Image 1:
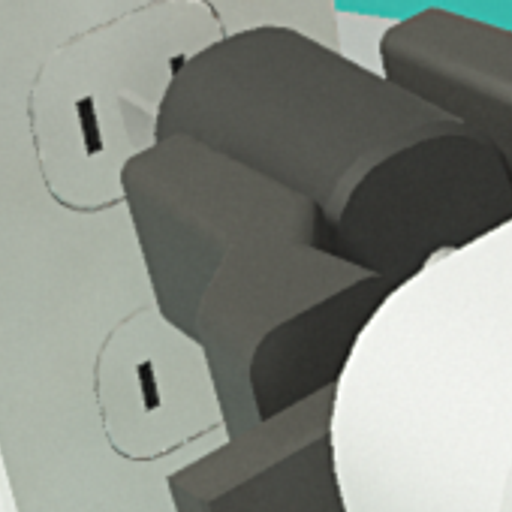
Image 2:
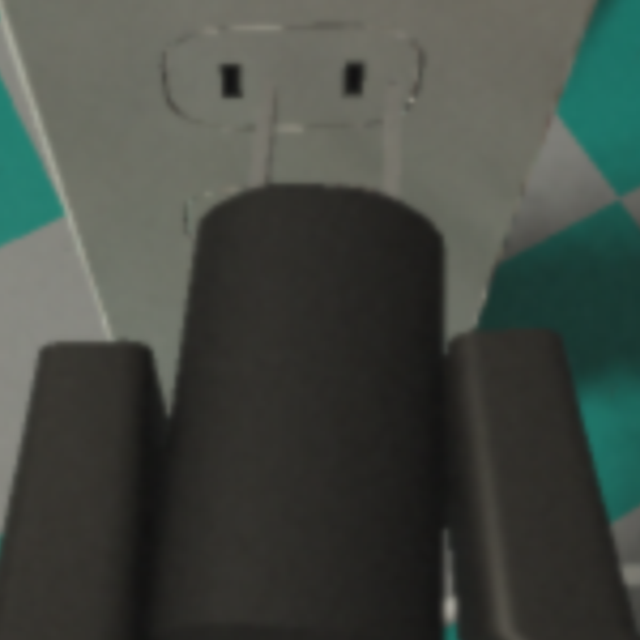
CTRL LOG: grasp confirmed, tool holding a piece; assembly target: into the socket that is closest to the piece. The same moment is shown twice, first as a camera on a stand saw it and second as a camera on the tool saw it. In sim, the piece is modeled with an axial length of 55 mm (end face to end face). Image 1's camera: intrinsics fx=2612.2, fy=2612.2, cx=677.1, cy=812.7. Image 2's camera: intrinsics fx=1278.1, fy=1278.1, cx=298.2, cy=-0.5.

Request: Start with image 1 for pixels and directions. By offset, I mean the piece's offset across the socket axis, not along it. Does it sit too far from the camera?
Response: Yes.
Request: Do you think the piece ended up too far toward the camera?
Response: No
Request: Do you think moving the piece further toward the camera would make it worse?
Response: No
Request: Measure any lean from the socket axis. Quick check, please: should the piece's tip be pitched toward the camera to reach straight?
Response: Yes
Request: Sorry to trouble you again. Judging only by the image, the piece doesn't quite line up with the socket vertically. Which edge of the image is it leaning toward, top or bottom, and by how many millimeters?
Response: Top, 3.4 mm
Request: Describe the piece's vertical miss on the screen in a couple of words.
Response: Too far up
